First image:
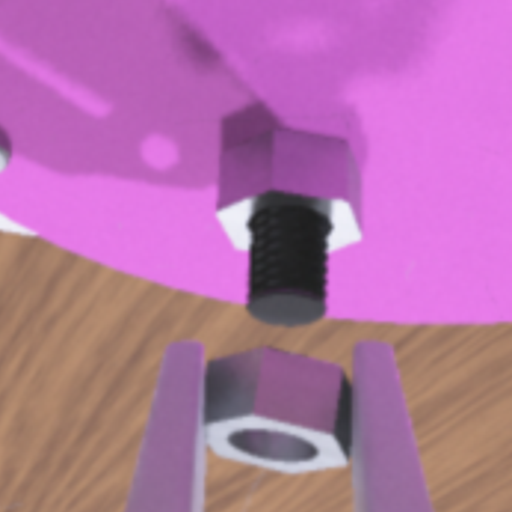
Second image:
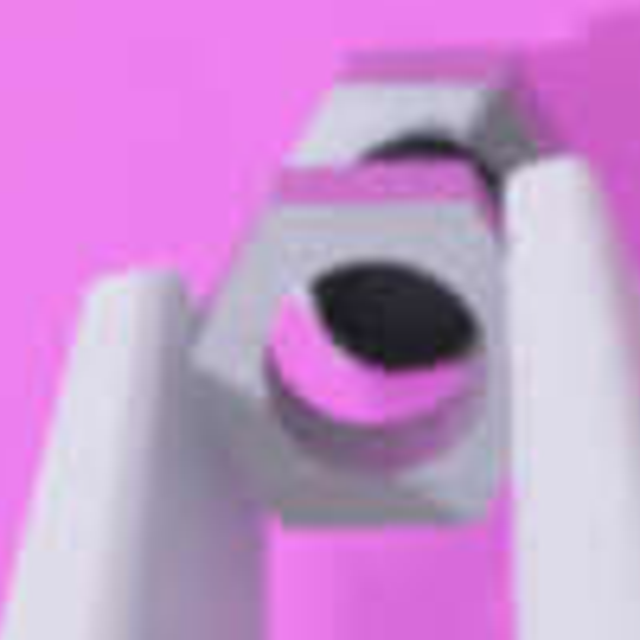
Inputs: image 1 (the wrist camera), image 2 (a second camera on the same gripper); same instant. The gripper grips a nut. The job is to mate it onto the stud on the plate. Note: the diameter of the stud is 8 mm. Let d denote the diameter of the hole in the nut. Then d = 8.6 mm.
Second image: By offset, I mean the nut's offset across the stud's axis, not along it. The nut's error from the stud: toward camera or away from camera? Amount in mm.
Toward camera, 0.7 mm.

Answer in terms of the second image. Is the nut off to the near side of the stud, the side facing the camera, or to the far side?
near

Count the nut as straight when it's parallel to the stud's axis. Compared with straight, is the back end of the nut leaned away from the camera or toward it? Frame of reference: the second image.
Toward the camera

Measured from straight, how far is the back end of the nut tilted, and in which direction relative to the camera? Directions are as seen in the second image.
4°, toward the camera
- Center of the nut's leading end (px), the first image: (284, 377)
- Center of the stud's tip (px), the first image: (286, 311)
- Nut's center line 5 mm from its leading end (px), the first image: (276, 427)
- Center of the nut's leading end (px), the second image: (376, 319)
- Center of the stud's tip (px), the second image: (399, 290)
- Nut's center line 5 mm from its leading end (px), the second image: (376, 355)
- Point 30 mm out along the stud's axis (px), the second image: (305, 561)
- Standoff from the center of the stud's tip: 0.64 cm
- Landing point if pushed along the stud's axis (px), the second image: (392, 271)
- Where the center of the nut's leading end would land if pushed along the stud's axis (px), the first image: (286, 314)

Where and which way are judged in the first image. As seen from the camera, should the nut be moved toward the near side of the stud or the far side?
near

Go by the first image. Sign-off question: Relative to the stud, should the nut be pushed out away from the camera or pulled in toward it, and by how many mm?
In toward the camera, 0.8 mm

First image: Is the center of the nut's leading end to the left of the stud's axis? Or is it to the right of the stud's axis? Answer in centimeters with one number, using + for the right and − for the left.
0.00

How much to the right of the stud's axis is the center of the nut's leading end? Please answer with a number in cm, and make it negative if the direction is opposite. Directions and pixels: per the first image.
0.00
